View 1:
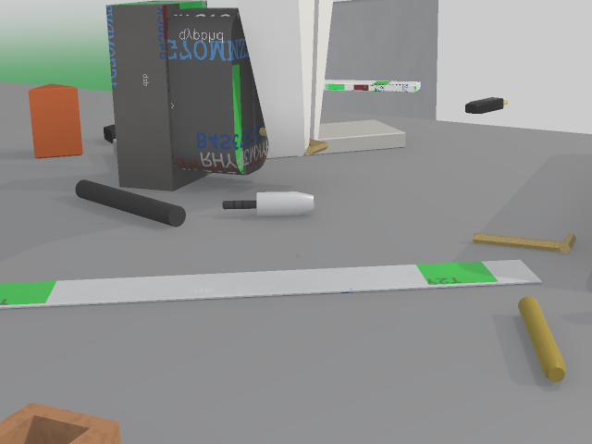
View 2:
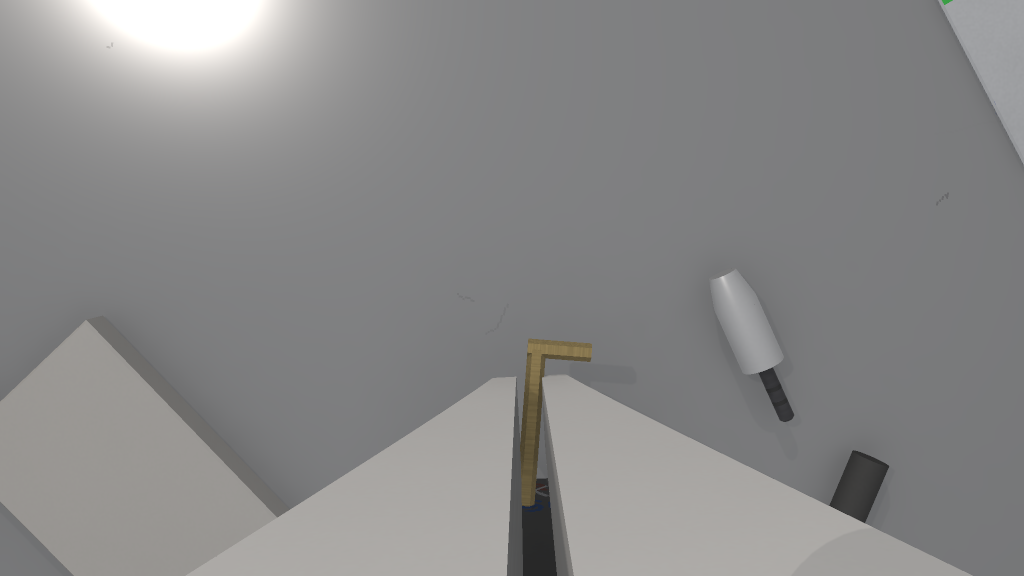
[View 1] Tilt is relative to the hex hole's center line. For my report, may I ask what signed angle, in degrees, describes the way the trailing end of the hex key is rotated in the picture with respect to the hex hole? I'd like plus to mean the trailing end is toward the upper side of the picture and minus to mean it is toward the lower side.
-9°
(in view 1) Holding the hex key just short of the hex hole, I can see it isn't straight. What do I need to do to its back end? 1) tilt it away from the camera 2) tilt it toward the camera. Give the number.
1
